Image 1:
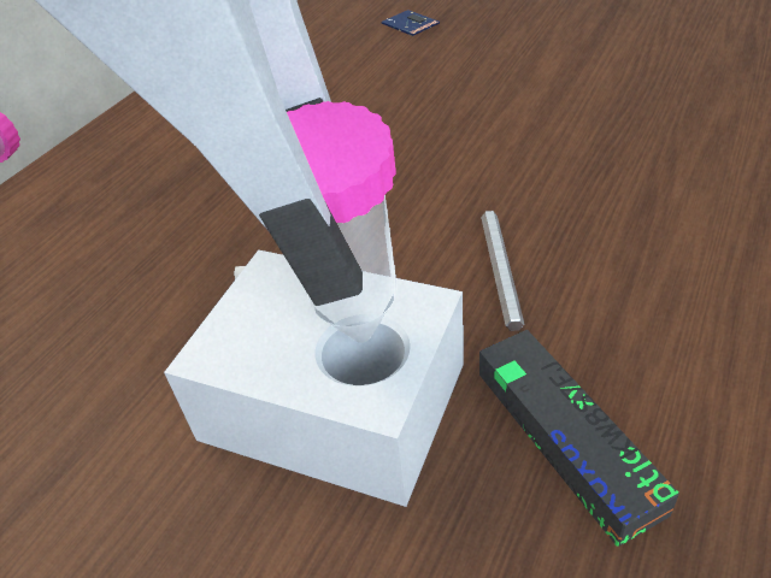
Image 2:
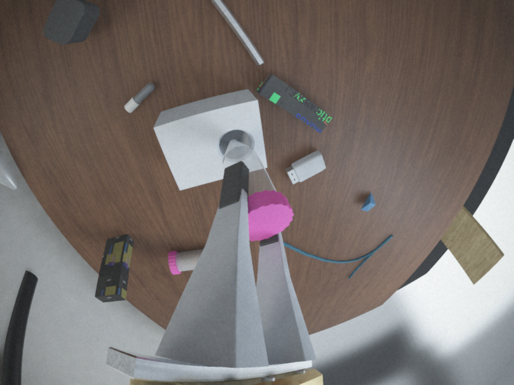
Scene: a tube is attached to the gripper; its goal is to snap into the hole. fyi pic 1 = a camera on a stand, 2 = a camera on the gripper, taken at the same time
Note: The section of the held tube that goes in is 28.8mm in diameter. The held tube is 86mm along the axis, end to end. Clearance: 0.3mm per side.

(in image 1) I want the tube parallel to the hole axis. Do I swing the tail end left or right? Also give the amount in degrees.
right, 2 deg
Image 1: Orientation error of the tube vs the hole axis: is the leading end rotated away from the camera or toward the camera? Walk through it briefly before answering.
If it were straight, the tube would be seen about 43° from end-on
It's seen about 35° from end-on
Its tail end leans 43 - 35 = 8° toward the camera, so its leading end points away from the camera
Answer: away
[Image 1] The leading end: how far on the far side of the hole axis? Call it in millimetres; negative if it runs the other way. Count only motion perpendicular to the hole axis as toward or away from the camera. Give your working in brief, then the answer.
Image 1: leading end at x=361, y=334, hole at x=362, y=348
Image 2: leading end at x=233, y=143, hole at x=235, y=145
Let g be the gap along the axis, d the offset away from image 1's camera, and s the offset to the right in image 1
s ≈ 0.6 mm
In image 1 it looks 5.0 mm out along the axis: 0.67 g + 0.74 d = 5.0
In image 2 it looks -3.0 mm out along the axis: 0.48 g - 0.8 d - 0.36 s = -3.0
Solving: g = 2.2 mm, d = 4.8 mm
Answer: +4.8
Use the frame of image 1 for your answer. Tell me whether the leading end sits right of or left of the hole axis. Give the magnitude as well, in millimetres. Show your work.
Leading end at x=361, y=334, hole at x=362, y=348
Gap along the axis ≈ 2.1 mm
Pushed straight in, it lands at x=362, y=338
Its miss has a component of 1.7 px right
Scale that way ≈ 2.85 px/mm
Offset = 1.7 / 2.85 = 0.6 mm
Answer: right, 0.6 mm
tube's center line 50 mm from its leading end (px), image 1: x=341, y=239
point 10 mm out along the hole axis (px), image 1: x=359, y=328
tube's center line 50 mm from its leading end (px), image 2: x=248, y=182
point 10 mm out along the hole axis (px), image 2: x=237, y=151
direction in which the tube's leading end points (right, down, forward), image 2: [-0.29, -0.71, 0.64]
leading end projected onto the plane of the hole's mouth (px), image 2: x=232, y=142
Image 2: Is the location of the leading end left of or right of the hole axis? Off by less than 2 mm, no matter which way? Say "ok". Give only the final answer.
ok
